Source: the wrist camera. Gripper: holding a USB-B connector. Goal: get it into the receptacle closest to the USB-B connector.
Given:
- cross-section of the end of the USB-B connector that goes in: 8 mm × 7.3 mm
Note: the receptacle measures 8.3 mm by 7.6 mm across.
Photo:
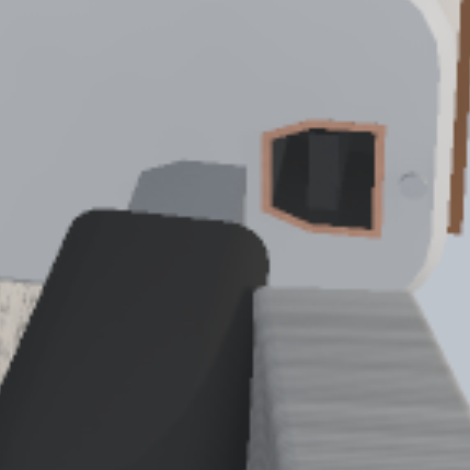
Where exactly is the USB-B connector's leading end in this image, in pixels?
(192, 210)

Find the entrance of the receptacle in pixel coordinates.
(322, 177)

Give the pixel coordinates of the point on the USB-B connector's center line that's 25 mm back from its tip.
(130, 420)

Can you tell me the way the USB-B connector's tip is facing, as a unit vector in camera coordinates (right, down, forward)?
[0.26, -0.36, 0.90]

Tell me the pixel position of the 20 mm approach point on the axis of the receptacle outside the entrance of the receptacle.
(290, 330)

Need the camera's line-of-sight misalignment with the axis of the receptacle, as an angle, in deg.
29.9°

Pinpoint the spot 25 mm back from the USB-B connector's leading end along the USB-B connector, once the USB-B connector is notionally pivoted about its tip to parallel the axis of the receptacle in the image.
(117, 434)

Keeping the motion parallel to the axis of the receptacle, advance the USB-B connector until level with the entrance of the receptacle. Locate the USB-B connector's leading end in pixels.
(214, 144)

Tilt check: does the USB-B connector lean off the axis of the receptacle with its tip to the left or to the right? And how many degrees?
Left, 1.2°

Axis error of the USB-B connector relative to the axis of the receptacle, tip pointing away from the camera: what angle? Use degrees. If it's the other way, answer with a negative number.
2.8

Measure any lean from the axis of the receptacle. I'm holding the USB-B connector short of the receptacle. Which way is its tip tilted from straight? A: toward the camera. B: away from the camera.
B

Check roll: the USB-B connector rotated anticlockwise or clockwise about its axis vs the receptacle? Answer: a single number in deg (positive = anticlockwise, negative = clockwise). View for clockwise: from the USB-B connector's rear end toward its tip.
-2.1

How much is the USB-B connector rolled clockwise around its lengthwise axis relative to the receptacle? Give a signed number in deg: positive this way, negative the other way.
2.1

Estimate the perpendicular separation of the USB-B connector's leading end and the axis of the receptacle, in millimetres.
8.3 mm
